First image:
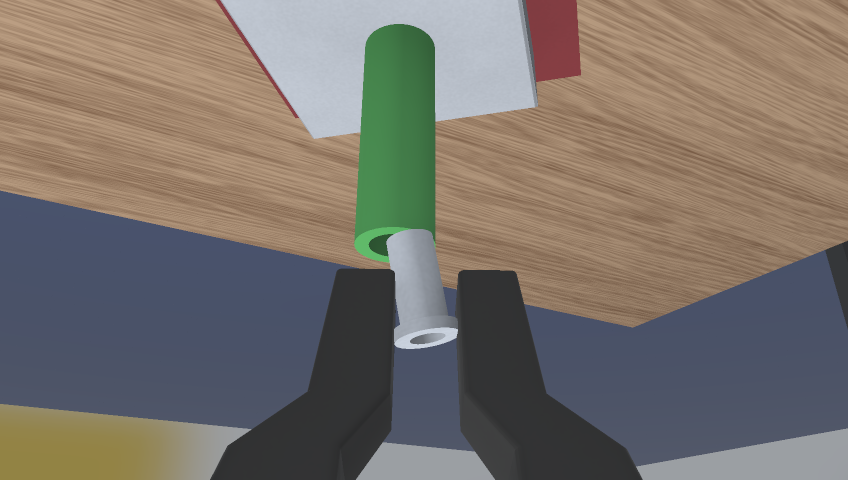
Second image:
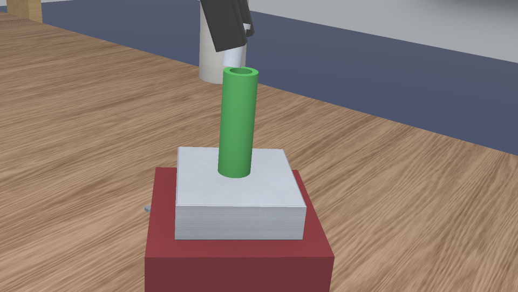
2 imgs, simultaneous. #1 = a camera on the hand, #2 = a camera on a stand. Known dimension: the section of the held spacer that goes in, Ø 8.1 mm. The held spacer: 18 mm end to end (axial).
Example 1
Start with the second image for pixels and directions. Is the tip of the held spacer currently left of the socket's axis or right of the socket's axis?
Left
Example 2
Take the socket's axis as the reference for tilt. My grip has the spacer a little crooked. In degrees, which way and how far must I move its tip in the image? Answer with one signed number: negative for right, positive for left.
-4°
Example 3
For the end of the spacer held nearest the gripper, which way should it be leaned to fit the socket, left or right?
left
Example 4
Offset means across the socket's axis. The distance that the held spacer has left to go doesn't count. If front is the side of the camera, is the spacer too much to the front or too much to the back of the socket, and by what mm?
Too much to the back, 3.3 mm.
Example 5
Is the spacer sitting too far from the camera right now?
Yes
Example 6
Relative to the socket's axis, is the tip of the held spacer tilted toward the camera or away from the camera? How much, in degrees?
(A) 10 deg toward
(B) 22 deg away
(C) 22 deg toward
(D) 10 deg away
A
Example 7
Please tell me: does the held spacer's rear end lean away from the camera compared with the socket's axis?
Yes
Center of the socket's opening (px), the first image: (395, 245)
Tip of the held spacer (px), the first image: (409, 239)
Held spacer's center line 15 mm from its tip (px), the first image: (424, 321)
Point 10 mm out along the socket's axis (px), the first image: (393, 298)
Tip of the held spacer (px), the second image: (231, 66)
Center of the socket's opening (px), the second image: (241, 70)
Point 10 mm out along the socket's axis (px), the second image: (242, 46)
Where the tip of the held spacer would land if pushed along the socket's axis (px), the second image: (231, 68)
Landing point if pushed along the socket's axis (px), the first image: (409, 234)
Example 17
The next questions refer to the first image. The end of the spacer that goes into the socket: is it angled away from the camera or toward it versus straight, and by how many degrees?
Toward the camera, 3°
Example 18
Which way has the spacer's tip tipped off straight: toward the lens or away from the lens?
Toward the lens, by 3°.
